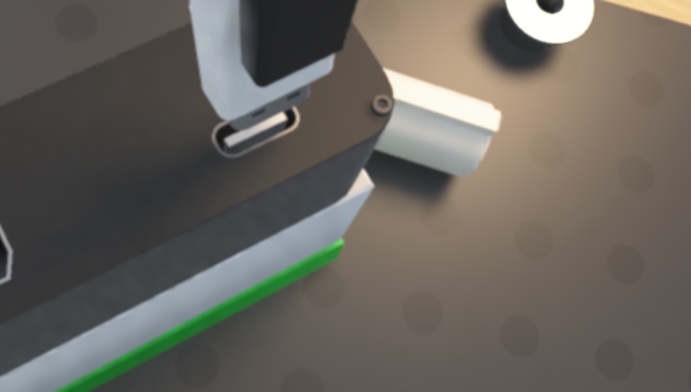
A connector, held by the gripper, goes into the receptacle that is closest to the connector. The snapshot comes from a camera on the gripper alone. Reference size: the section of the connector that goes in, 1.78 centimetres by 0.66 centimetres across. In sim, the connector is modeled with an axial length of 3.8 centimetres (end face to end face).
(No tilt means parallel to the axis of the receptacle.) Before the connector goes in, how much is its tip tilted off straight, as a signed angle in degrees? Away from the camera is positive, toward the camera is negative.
-4°
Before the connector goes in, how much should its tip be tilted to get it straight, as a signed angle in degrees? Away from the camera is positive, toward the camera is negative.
+4°
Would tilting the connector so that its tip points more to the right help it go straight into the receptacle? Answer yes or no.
no
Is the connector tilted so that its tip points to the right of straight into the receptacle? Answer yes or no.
yes
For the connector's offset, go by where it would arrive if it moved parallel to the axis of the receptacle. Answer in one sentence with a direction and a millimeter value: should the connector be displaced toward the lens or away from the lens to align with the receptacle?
It should be displaced 1.1 mm toward the lens.
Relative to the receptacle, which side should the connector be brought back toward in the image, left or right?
Left
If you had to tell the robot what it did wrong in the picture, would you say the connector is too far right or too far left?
I'd say it's too far right.
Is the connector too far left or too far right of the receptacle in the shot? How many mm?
Right, 1.6 mm
